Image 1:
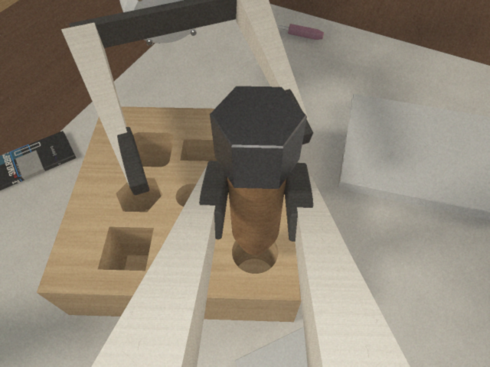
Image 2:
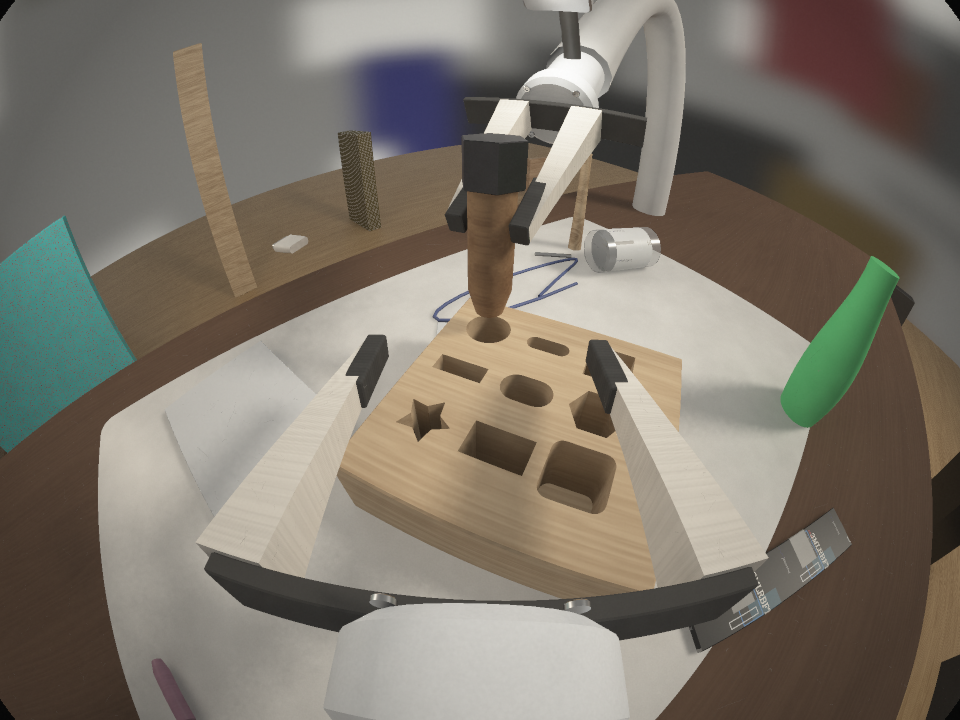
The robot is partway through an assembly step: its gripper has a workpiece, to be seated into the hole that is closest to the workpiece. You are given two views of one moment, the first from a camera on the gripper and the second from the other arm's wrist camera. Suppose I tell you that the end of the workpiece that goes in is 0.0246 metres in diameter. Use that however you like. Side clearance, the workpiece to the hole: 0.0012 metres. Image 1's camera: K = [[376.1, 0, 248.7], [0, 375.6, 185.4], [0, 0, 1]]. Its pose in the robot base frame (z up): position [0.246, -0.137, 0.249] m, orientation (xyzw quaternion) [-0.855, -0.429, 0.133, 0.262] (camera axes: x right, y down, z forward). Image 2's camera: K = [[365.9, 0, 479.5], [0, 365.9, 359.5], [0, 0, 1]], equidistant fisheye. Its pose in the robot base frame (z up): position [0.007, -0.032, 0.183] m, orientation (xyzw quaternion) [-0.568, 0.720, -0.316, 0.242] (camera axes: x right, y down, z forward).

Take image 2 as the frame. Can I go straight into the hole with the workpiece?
Yes. It's lined up and straight, so slide it straight in.
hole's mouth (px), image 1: (255, 251)
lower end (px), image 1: (255, 241)
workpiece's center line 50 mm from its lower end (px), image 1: (256, 191)
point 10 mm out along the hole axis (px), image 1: (255, 244)
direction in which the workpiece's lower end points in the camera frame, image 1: [0.00, 0.56, 0.83]
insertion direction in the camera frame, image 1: [0.00, 0.56, 0.83]
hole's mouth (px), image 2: (488, 328)
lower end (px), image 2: (489, 309)
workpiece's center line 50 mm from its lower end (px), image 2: (491, 229)
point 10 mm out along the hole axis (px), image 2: (488, 315)
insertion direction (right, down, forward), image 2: [-0.01, 0.73, 0.68]
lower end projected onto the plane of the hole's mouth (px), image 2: (488, 328)
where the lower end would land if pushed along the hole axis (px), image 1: (255, 251)
